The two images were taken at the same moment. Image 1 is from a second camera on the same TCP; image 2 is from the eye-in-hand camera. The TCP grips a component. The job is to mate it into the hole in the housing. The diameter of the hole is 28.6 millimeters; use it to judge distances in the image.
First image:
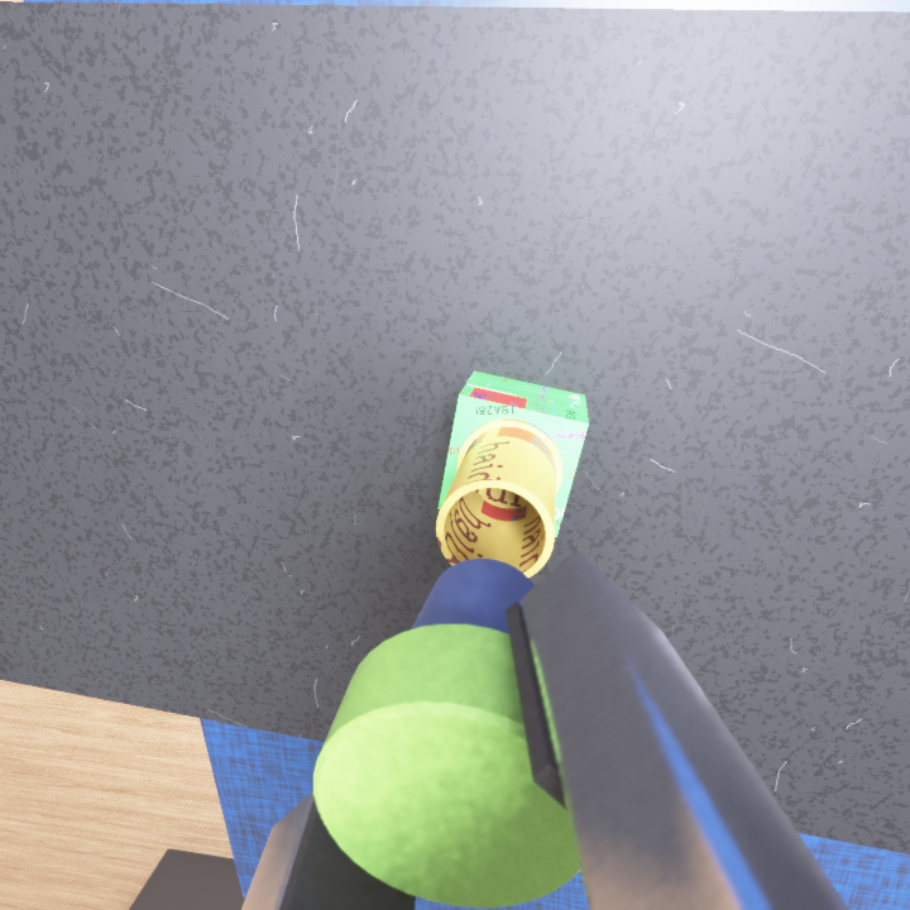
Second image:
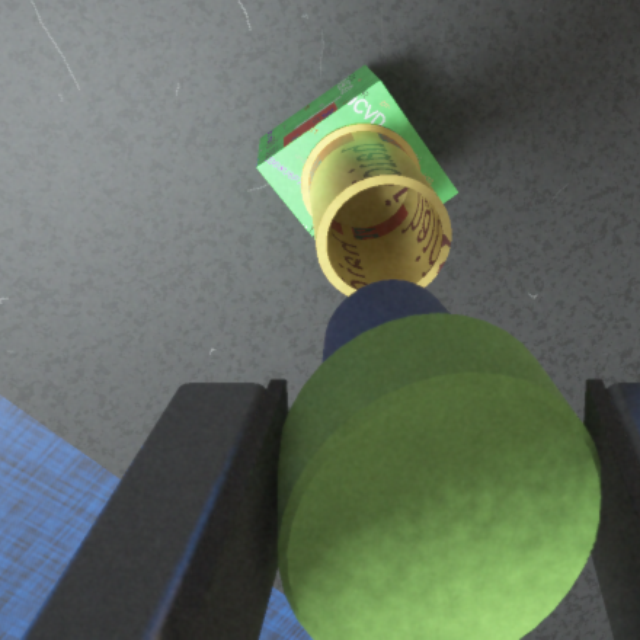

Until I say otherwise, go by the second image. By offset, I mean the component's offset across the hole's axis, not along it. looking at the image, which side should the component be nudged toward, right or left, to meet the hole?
right

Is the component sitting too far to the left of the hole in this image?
Yes

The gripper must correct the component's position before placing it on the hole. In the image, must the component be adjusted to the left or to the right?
To the right

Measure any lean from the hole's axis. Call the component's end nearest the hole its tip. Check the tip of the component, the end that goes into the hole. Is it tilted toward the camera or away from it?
Away from it

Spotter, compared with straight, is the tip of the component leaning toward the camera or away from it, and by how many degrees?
Away from the camera, 2°

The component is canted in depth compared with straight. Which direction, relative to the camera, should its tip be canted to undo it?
Toward the camera
